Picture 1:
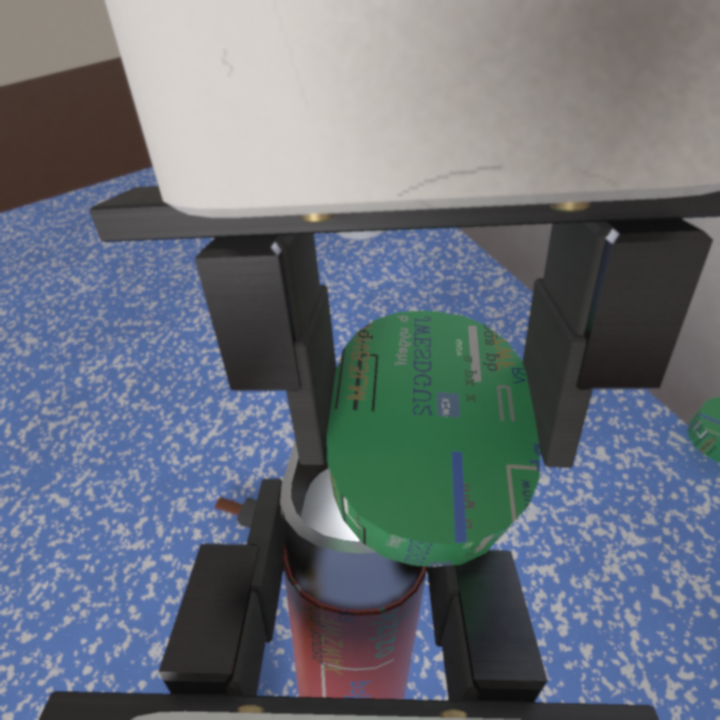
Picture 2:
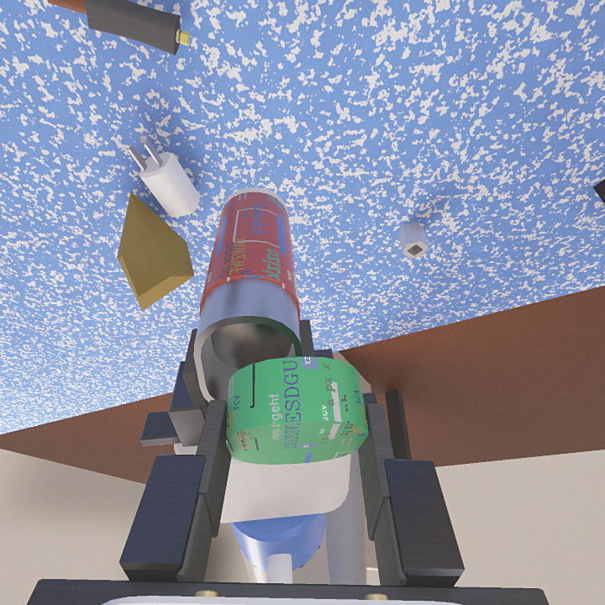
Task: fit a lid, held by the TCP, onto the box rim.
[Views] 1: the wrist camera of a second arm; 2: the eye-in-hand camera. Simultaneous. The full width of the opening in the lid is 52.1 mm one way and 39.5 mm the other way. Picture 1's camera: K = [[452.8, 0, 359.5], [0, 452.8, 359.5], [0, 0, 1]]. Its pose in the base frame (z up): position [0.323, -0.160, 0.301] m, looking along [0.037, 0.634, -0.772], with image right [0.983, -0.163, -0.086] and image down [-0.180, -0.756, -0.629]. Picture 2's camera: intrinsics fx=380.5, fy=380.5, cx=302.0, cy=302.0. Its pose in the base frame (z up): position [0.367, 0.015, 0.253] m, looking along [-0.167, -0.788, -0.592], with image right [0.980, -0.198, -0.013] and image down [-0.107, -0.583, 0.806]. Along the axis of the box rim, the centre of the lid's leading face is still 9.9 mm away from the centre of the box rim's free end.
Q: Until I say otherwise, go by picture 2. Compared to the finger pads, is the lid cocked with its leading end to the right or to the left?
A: Left
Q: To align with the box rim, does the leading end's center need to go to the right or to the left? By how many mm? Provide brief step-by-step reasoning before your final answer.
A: Leading end at (293, 391), box rim at (249, 370)
Gap along the axis ≈ 9.9 mm
Pushed straight on, it lands at (292, 370)
Its miss has a component of 42.3 px to the right
Scale that way ≈ 2.73 px/mm
Offset = 42.3 / 2.73 = 15.5 mm
So: Left, 15.5 mm
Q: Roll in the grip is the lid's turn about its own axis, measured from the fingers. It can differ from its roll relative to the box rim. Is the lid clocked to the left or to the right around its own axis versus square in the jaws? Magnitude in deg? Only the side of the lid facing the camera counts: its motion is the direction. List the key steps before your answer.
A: Across its leading end, its midline runs from (231, 393) to (354, 388)
Square in the fingers, that would run from (231, 394) to (355, 387)
So it's rolled about 2° to the right
So: Right, 2°
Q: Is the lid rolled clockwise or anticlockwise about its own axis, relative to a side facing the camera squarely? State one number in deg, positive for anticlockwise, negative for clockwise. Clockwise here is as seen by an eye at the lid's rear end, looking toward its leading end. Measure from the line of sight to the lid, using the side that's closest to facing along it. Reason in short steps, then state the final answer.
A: Across its leading end, its midline runs from (231, 393) to (354, 388)
Square to the camera, that would run from (231, 395) to (355, 387)
So it's rolled about 3° clockwise
So: -3
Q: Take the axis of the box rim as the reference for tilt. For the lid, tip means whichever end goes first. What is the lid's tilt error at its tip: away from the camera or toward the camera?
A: The tip is off by 21° toward the camera.
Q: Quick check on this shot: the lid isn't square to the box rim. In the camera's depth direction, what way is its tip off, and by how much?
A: Toward the camera, 21°
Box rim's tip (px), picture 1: (359, 466)
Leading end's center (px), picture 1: (422, 445)
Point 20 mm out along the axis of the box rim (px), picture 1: (361, 407)
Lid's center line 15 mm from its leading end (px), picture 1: (429, 415)
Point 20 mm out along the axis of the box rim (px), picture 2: (247, 415)
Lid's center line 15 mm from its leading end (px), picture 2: (296, 435)
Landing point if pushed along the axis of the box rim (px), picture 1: (419, 473)
